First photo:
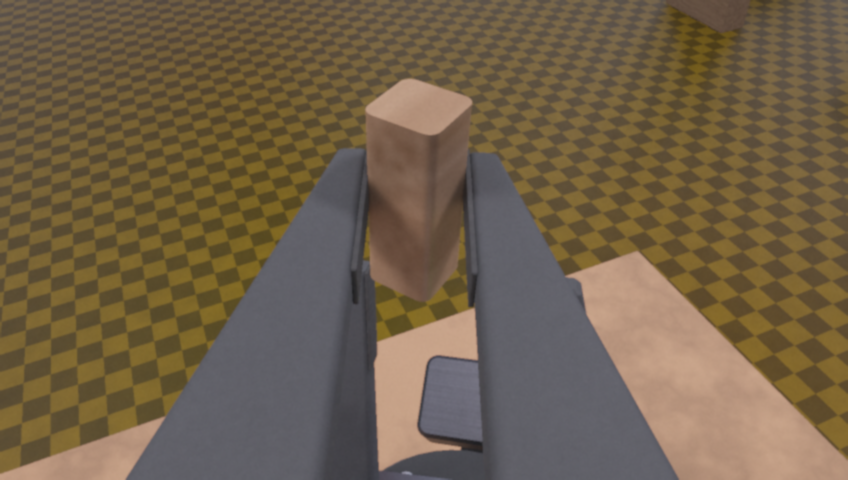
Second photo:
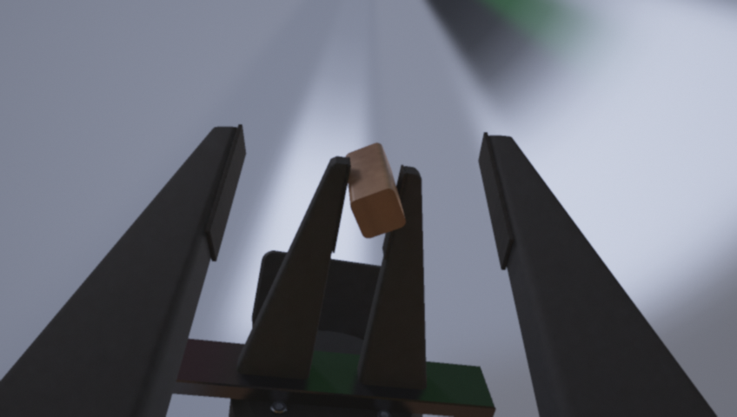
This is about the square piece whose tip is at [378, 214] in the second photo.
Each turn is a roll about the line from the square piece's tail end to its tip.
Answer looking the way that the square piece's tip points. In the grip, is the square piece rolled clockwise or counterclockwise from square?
clockwise
